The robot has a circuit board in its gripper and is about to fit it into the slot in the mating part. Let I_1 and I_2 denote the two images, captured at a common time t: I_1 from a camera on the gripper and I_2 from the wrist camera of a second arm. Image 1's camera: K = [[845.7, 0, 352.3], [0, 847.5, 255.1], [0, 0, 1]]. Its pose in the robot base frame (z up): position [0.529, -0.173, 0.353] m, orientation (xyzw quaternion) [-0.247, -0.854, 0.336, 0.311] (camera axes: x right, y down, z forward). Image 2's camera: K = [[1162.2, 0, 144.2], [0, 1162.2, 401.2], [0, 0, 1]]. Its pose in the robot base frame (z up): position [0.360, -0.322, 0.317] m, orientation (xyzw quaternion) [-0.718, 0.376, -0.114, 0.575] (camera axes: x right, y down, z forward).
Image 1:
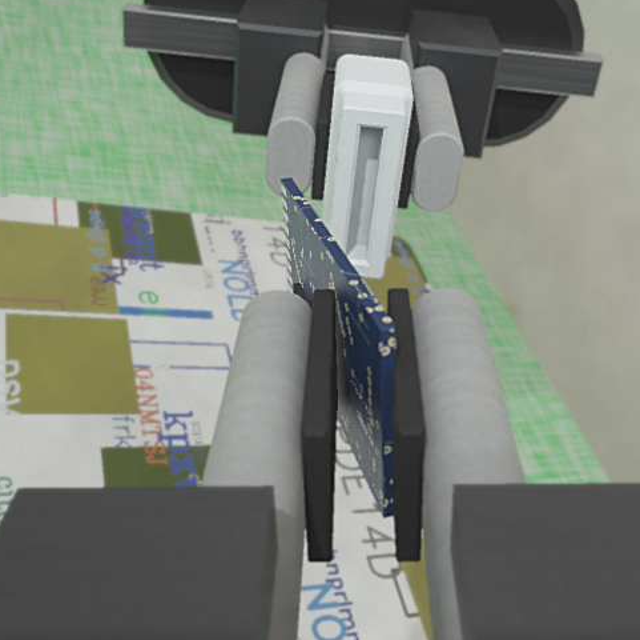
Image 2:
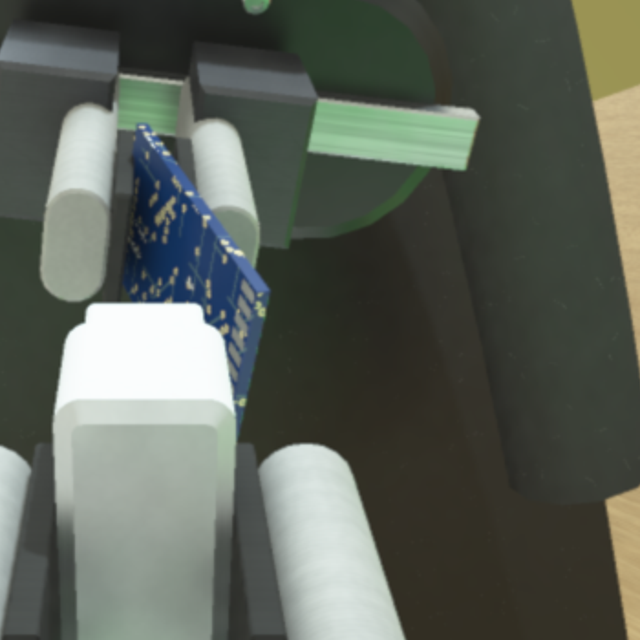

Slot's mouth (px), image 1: [363, 198]
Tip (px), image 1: [290, 250]
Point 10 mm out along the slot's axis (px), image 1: [363, 226]
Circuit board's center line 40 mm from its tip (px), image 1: [366, 386]
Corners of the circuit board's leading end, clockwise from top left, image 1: [280, 178], [291, 177], [299, 316], [289, 318]
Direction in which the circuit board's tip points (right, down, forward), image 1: [-0.27, -0.38, 0.88]
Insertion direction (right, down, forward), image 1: [0.01, -0.51, 0.86]
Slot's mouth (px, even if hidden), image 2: [144, 456]
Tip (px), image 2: [244, 383]
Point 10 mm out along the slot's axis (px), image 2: [144, 410]
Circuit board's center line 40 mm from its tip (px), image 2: [146, 225]
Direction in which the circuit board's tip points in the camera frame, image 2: [0.27, 0.56, -0.78]
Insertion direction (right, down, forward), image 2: [0.00, 0.45, -0.89]
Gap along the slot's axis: 18.3 mm
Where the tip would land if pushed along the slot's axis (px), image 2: [258, 464]
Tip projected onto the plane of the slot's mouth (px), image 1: [298, 196]

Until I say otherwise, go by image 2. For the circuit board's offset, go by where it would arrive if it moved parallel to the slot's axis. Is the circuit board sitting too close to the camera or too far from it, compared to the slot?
Too far

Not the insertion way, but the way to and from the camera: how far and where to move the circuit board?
1.9 mm closer to the camera

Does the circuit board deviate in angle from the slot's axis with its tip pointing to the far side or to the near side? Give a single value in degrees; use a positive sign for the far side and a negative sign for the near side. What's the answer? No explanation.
11

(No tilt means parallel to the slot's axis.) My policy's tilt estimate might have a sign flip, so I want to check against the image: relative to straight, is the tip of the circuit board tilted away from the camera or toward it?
The tip is tilted away from the camera.

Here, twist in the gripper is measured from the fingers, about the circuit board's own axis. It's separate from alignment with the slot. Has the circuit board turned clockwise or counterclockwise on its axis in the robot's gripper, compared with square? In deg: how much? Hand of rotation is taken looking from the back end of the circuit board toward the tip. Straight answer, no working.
Counterclockwise, 1°

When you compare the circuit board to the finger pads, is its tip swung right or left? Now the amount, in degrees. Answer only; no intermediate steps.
Right, 16°

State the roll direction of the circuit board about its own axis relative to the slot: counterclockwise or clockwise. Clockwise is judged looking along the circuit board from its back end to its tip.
Counterclockwise

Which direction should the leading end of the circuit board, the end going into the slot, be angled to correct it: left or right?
left

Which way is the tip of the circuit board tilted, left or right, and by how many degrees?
Right, 15 degrees

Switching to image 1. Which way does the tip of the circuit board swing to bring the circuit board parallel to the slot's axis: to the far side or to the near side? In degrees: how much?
Near side, 9°

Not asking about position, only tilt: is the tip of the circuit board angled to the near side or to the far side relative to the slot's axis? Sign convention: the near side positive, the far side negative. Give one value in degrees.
-9
